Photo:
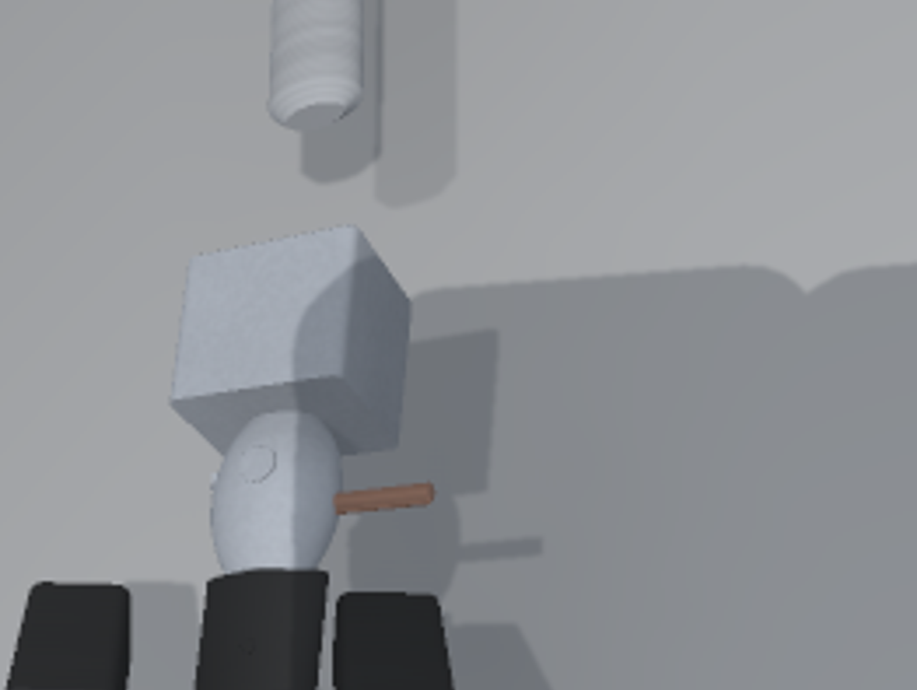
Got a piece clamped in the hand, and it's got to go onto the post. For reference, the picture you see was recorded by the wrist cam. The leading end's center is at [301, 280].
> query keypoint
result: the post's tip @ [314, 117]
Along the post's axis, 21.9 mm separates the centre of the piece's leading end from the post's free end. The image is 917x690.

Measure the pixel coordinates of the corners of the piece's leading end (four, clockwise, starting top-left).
[184, 255], [356, 220], [415, 305], [253, 333]
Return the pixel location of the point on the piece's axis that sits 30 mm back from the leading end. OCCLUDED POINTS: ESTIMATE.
[268, 569]
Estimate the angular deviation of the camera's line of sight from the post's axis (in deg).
51 degrees
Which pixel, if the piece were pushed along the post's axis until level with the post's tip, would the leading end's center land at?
[307, 91]
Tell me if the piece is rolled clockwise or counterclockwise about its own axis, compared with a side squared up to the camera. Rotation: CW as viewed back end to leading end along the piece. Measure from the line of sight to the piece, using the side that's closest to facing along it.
Counterclockwise
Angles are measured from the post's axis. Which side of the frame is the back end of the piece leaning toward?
Left
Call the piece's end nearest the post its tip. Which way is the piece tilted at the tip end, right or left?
Right
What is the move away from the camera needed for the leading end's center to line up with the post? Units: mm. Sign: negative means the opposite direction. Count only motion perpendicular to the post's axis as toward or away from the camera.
3.8
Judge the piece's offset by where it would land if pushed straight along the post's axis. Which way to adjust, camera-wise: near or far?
Far.
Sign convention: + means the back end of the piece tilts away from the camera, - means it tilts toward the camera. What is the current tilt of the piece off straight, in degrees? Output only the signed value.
+2
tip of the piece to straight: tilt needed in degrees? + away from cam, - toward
+2°
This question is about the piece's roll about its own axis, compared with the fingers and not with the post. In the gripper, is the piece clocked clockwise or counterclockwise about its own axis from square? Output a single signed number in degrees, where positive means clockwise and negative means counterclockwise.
-28
